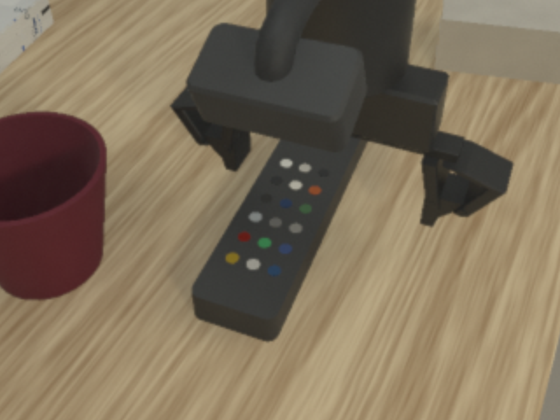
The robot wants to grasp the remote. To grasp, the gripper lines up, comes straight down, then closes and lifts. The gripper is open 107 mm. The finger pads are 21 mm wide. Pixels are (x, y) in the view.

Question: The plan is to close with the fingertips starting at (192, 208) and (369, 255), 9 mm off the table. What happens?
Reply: It's held firmly, and lifts cleanly.
